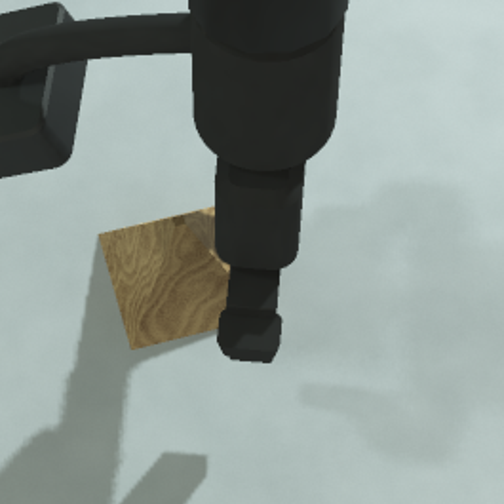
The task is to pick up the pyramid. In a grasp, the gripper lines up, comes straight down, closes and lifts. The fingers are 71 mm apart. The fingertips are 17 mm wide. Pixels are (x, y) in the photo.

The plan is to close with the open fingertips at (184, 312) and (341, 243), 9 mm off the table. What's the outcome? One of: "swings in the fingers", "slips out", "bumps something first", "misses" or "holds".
bumps something first
